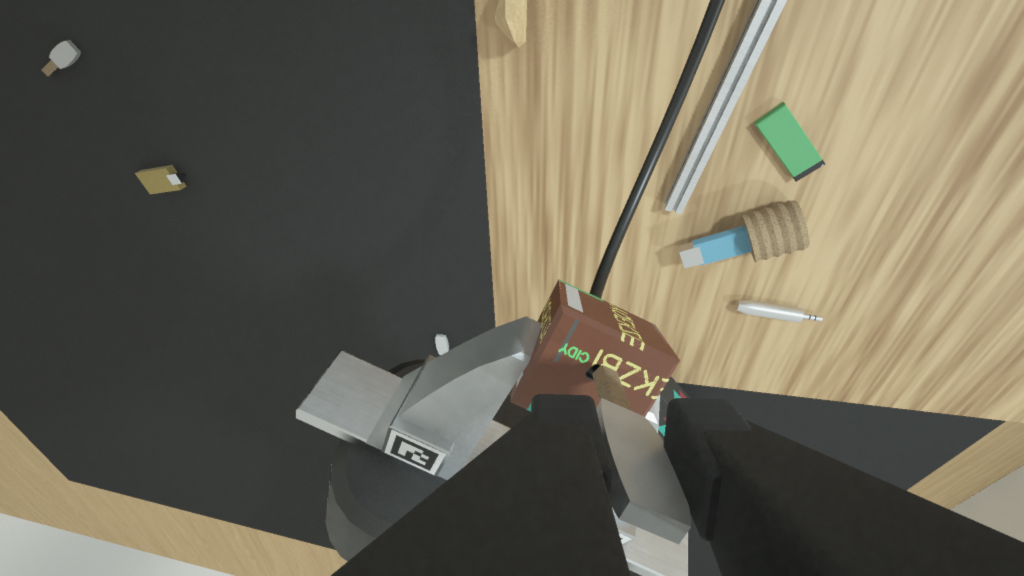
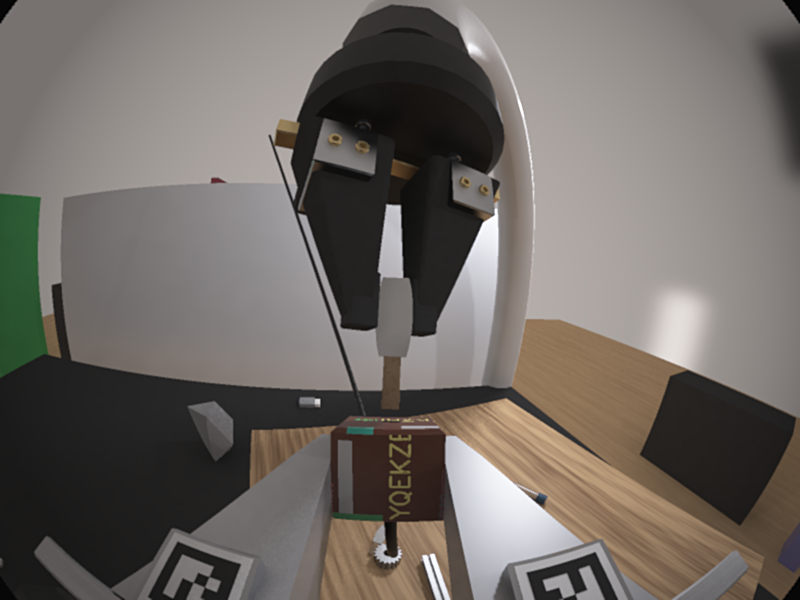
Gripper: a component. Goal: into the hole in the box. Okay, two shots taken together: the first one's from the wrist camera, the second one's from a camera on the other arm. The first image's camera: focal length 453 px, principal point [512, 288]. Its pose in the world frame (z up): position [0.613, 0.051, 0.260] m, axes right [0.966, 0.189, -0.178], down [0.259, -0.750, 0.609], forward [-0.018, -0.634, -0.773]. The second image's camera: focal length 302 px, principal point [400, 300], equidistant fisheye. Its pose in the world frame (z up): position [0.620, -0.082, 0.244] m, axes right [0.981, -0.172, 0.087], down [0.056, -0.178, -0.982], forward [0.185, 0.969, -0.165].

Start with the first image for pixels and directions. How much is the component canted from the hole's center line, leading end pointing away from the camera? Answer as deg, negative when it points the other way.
-2

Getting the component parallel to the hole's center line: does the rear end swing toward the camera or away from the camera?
Toward

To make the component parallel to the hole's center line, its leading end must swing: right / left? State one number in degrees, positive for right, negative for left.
+1

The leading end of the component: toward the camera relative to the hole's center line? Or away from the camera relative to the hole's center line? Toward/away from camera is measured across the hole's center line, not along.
Toward

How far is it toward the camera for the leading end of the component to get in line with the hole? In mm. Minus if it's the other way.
-1.5
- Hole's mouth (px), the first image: [600, 374]
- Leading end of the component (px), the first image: [606, 373]
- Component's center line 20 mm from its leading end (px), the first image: [626, 435]
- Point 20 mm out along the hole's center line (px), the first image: [614, 431]
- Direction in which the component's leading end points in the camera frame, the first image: [0.06, -0.26, 0.96]
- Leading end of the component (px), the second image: [390, 408]
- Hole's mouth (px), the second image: [390, 421]
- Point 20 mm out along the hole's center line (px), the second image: [391, 346]
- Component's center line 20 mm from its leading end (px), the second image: [393, 335]
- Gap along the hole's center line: 3.2 mm
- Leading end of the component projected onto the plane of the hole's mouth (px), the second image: [390, 420]
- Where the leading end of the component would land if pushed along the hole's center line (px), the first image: [604, 366]

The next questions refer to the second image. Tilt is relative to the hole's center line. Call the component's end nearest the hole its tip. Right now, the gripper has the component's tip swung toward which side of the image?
Left

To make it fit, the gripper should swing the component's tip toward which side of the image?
Right
